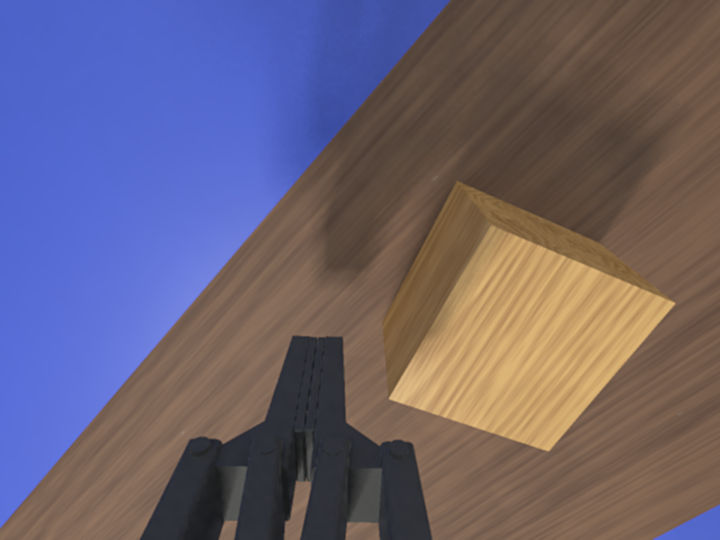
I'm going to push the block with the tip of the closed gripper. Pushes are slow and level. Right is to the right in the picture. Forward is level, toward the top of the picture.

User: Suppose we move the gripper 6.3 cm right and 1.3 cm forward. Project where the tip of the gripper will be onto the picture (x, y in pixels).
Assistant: [510, 326]

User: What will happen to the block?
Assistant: It slides, and turns counterclockwise by about 25° (seen from above).

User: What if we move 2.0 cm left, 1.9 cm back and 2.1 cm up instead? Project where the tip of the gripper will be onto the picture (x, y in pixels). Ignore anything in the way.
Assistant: [251, 449]

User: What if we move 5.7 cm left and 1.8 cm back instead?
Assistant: [158, 400]
